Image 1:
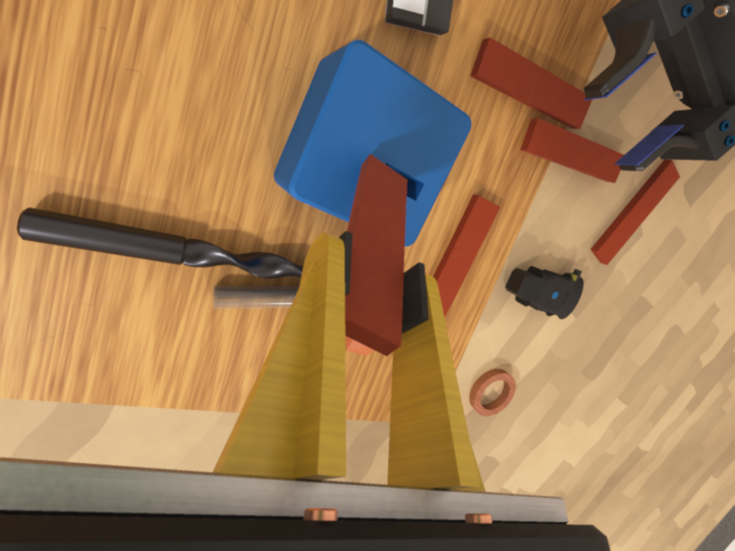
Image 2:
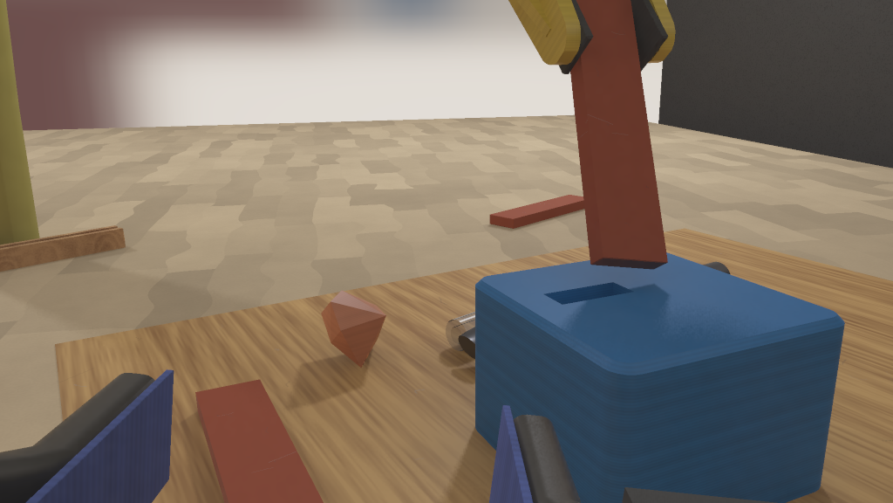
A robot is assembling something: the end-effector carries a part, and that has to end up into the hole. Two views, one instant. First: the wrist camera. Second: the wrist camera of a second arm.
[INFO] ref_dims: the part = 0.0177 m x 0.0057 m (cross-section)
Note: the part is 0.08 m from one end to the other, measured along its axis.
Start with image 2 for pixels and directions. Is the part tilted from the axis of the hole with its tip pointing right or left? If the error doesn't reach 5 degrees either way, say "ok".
Right
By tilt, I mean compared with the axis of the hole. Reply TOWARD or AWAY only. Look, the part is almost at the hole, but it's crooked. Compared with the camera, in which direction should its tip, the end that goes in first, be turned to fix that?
AWAY
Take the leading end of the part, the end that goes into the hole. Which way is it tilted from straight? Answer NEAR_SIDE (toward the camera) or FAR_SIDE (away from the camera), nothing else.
NEAR_SIDE
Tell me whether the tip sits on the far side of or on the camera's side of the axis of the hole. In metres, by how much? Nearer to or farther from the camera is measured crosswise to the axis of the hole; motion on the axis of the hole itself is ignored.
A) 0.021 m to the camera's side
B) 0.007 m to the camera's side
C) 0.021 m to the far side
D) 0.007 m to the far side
D
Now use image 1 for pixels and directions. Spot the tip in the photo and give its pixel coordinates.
(384, 172)
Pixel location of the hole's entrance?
(401, 182)
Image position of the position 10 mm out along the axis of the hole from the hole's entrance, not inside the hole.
(412, 185)
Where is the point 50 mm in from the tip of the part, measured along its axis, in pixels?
(374, 254)
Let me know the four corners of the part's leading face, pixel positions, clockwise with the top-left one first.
(370, 153), (407, 179), (398, 189), (361, 164)
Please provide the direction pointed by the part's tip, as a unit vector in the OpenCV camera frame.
[0.09, -0.68, 0.73]
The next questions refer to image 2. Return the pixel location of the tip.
(629, 264)
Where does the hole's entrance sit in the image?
(588, 292)
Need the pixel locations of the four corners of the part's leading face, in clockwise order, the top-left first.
(590, 265), (603, 257), (668, 262), (653, 269)
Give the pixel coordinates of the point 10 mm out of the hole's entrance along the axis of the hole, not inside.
(590, 251)
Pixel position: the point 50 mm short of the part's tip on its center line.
(606, 81)
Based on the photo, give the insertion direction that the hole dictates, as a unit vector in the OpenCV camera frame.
[0.01, 0.96, 0.27]
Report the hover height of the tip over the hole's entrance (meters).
0.005 m
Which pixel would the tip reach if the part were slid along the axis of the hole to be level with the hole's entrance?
(628, 285)
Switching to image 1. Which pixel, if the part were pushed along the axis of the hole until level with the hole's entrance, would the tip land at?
(379, 170)
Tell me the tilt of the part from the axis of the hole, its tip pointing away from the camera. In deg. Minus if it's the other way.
20.1
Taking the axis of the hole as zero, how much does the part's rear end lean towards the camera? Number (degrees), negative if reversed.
20.1
